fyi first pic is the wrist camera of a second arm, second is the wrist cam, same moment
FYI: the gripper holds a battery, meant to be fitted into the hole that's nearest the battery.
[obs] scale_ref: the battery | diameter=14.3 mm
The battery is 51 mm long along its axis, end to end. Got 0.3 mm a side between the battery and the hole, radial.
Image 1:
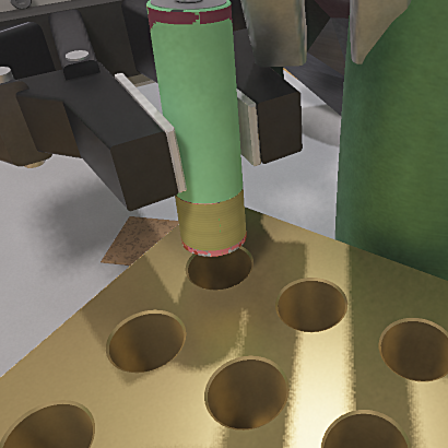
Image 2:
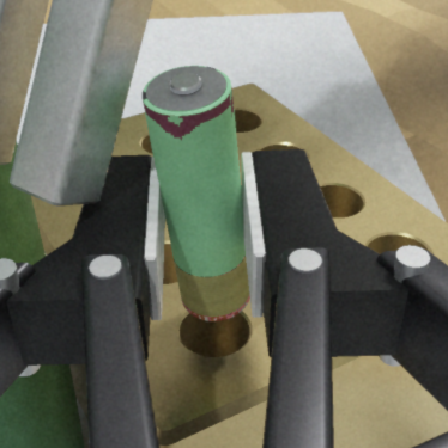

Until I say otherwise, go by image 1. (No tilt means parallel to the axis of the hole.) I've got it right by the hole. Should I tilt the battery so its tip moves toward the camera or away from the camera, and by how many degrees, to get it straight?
Tip away from the camera, 7°
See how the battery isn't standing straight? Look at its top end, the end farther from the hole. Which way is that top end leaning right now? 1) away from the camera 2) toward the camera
1
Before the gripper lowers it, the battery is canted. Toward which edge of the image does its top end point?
Right
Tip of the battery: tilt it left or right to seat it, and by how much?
Right by 3°
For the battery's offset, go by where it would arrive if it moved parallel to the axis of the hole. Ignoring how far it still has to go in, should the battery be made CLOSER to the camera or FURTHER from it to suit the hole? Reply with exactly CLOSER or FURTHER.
FURTHER
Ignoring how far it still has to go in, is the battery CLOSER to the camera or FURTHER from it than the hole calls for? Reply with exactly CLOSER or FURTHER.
CLOSER
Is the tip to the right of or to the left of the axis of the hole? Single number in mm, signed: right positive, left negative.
0
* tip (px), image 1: (214, 238)
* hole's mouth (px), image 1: (219, 265)
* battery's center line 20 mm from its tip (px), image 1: (205, 157)
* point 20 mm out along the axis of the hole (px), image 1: (208, 197)
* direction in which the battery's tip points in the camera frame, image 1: [-0.03, 0.83, 0.55]
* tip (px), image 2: (216, 294)
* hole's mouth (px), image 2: (214, 328)
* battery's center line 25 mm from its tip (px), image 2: (203, 204)
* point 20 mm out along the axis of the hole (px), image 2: (212, 256)
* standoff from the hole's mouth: 9 mm
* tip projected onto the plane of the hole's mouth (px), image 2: (216, 326)
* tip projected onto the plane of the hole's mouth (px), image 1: (219, 267)
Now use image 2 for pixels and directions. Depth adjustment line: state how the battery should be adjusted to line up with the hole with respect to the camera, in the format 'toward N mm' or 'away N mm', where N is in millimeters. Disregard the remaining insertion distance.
toward 1 mm
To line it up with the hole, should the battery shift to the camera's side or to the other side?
the camera's side
